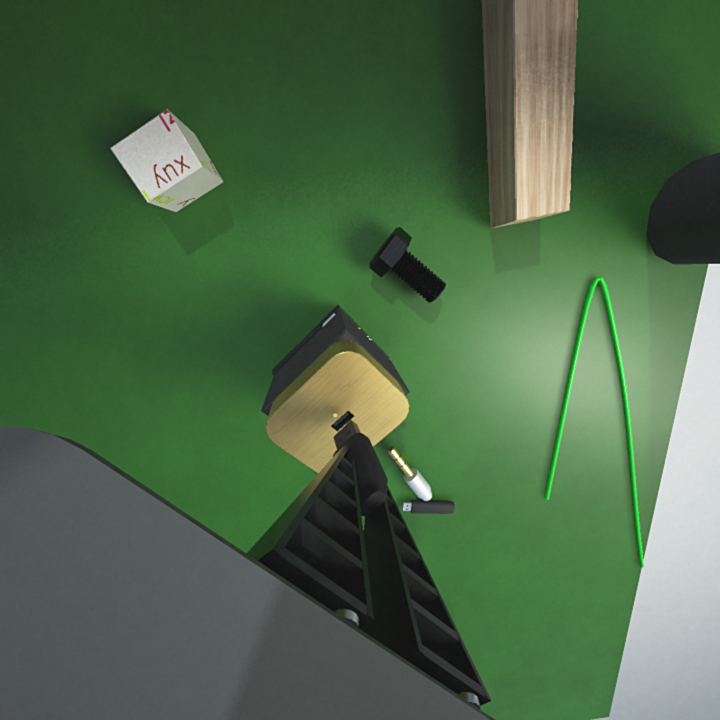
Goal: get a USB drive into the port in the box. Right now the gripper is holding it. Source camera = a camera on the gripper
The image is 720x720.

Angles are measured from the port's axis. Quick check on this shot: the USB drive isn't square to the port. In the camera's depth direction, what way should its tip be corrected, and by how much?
Away from the camera, 4°
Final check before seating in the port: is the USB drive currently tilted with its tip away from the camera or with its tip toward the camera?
It is tilted with its tip 4° toward the camera.
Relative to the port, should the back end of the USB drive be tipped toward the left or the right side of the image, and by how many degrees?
Toward the left side, 8 degrees
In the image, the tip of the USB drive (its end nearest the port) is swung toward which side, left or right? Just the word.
left
